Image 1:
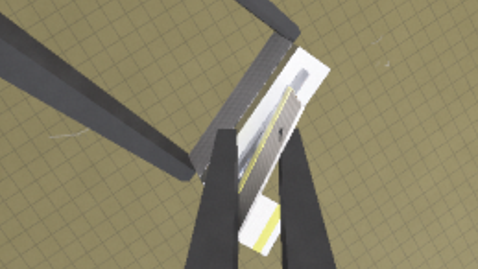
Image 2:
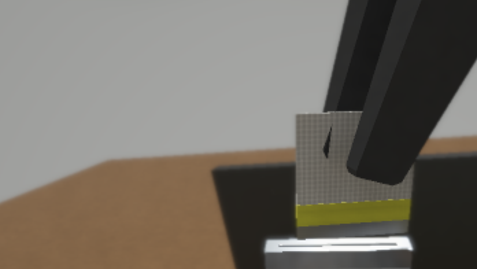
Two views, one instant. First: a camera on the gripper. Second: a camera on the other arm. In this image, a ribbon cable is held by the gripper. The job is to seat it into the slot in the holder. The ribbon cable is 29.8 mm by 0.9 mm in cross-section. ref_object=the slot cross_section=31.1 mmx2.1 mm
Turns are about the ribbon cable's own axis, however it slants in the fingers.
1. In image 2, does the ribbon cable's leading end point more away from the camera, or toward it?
Away

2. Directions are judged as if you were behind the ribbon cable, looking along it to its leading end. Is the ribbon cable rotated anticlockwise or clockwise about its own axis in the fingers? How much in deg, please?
27° clockwise
